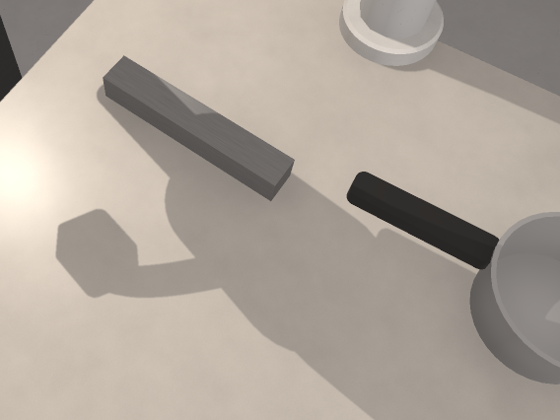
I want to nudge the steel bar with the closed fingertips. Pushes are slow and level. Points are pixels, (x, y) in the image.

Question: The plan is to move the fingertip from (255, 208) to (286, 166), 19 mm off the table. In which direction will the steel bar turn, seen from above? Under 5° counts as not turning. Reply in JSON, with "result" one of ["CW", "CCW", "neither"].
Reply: {"result": "CCW"}
